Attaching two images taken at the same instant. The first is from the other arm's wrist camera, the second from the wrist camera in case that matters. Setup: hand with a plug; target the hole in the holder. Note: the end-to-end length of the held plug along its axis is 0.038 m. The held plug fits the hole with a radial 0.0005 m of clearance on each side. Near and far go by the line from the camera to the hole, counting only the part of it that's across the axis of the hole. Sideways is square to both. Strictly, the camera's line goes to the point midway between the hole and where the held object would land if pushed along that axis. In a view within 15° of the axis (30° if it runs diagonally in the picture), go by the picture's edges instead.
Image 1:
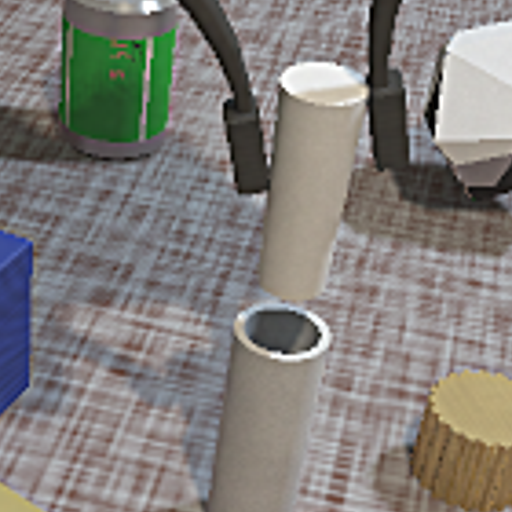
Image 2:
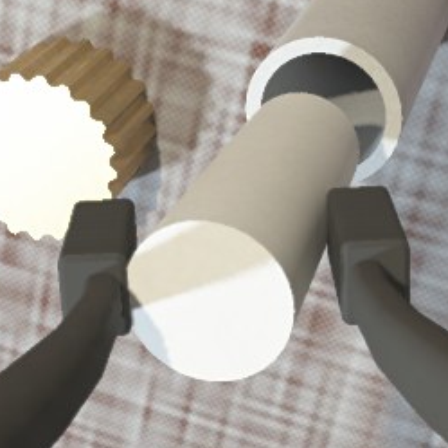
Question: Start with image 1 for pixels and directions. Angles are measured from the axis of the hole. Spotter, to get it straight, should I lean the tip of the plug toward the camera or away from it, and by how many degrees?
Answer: Toward the camera, 2°

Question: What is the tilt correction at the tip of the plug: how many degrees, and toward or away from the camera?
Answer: 2° toward the camera

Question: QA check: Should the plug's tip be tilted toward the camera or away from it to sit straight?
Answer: The tip should be tilted 2° toward the camera.
